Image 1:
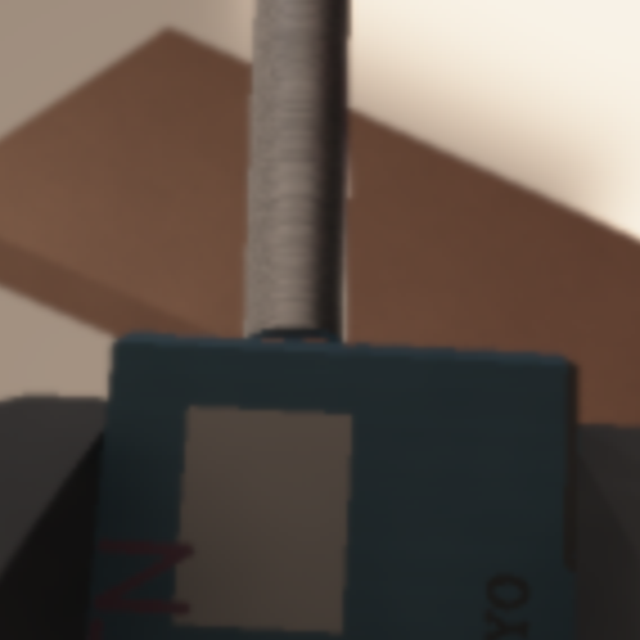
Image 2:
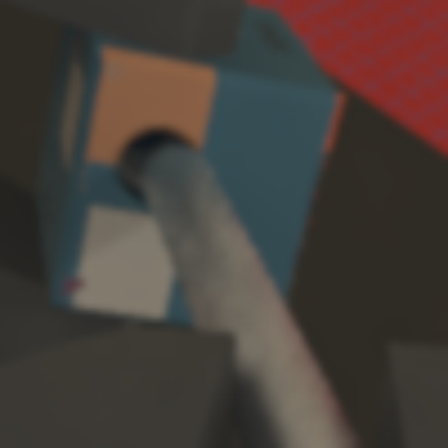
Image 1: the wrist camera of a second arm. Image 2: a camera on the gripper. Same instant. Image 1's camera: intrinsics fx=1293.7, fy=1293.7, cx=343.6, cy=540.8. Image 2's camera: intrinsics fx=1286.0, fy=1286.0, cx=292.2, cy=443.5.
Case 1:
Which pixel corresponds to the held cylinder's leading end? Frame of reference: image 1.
[294, 350]
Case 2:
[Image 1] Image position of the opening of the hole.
[296, 375]
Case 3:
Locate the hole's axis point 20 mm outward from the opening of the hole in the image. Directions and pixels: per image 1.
[312, 103]
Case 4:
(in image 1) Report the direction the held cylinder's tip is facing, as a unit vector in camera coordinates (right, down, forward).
[-0.01, 0.98, -0.19]
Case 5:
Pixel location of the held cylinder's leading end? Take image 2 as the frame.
[175, 178]
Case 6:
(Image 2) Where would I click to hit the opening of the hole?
[158, 170]
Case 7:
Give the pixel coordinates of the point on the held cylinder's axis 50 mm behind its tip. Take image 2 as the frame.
[283, 410]
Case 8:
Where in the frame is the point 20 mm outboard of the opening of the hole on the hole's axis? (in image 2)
[183, 247]
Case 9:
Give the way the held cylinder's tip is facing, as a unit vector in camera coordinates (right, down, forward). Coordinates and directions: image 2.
[-0.22, -0.49, 0.84]
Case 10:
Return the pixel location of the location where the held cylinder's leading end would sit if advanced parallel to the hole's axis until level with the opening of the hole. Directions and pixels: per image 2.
[173, 170]
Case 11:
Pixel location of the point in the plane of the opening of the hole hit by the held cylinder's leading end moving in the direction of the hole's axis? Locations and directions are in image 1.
[293, 381]
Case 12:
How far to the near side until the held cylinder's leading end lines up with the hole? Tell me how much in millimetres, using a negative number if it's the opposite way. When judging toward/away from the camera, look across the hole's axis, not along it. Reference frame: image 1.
1.5
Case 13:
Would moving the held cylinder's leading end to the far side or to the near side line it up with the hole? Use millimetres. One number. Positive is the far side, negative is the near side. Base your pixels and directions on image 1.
-1.5
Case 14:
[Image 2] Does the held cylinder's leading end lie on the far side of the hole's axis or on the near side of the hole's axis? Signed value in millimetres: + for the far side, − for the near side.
0.5
